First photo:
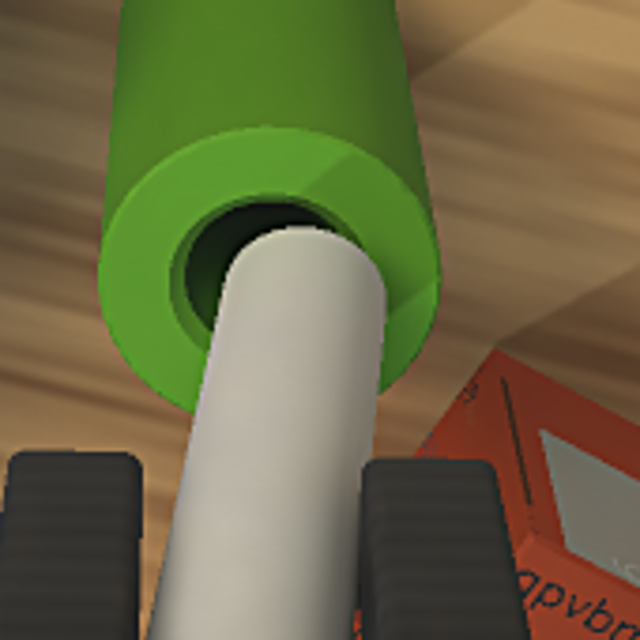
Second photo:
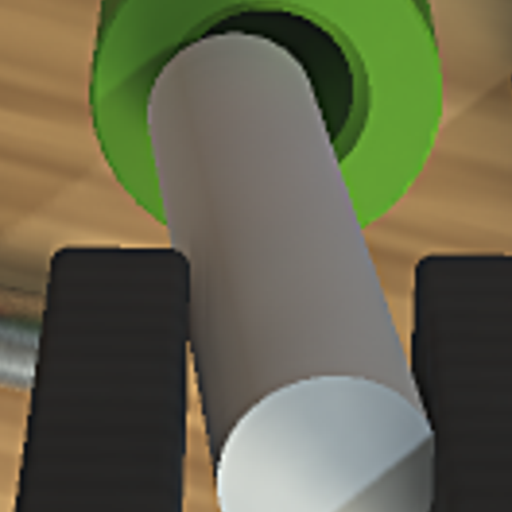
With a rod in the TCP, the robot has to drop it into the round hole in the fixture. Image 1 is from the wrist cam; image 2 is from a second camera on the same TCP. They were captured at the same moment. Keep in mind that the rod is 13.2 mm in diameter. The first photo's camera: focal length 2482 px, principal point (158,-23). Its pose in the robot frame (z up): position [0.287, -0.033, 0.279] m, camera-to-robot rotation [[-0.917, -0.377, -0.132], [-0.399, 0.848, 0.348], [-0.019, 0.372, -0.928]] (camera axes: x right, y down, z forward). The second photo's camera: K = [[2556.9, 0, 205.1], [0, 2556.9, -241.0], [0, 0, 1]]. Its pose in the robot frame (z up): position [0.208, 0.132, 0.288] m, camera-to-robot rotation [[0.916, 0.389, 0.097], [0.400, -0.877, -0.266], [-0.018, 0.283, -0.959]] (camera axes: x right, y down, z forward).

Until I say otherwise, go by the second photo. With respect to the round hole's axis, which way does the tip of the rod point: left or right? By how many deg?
7 deg left
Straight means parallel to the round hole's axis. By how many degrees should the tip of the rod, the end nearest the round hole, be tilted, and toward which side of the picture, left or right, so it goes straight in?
7° to the right
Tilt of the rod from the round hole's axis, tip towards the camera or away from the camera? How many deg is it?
1 deg away
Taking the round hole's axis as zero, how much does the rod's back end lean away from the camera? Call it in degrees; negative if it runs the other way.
-1
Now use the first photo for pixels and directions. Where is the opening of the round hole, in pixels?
(269,284)
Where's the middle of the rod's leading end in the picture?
(304,299)
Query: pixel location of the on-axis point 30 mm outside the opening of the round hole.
(279,491)
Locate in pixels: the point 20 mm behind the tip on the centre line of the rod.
(282,435)
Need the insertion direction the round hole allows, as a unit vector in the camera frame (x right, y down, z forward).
[0.02, -0.37, 0.93]
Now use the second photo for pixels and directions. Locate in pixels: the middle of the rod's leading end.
(231,111)
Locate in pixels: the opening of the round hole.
(266,97)
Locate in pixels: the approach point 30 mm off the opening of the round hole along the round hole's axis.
(268,276)
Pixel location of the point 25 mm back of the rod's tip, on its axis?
(269,256)
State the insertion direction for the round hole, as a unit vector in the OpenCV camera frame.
[0.02, -0.28, 0.96]
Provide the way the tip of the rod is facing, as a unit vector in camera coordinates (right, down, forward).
[-0.10, -0.27, 0.96]
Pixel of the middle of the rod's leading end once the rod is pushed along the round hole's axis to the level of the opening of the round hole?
(231,98)
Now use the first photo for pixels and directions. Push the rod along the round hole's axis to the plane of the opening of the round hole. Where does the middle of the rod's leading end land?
(303,284)
